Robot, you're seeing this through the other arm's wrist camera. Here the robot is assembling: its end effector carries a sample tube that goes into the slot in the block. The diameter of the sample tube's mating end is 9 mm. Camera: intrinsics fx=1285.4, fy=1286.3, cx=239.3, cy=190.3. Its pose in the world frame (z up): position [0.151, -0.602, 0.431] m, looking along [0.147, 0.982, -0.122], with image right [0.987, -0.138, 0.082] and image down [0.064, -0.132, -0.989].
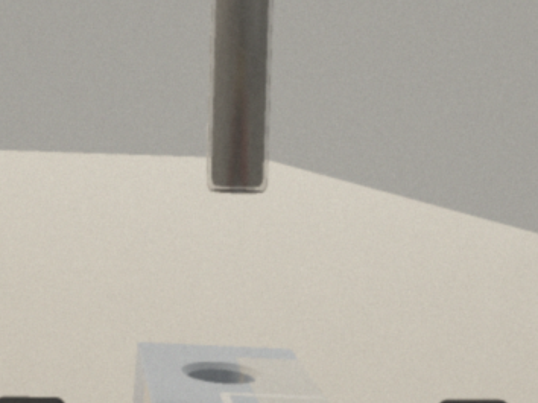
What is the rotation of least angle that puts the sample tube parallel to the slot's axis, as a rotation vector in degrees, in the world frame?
[2, 3, 0]
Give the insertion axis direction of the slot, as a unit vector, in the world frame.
[0.00, 0.00, -1.00]
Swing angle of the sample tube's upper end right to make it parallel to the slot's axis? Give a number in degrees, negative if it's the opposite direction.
+3
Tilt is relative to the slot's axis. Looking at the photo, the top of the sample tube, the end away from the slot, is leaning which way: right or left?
left
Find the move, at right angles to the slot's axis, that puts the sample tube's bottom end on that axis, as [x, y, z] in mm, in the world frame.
[0.0, 0.0, 0.0]
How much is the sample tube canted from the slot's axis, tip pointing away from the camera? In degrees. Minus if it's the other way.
-2
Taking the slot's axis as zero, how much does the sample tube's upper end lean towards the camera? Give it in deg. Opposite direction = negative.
-2
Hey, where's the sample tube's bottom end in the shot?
(236, 191)
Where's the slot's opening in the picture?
(221, 372)
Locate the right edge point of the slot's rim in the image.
(256, 375)
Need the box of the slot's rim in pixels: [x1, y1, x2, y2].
[187, 363, 256, 382]
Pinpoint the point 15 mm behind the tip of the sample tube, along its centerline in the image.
(239, 87)
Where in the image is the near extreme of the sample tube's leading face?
(236, 193)
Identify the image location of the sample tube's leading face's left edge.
(209, 190)
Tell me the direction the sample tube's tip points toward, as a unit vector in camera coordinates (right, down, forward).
[-0.03, 1.00, 0.09]
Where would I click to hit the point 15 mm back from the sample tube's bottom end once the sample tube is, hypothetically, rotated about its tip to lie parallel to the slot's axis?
(245, 87)
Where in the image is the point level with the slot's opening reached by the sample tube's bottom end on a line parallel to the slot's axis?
(222, 372)
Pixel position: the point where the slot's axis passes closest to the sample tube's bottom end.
(236, 191)
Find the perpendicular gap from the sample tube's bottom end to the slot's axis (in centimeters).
0.0
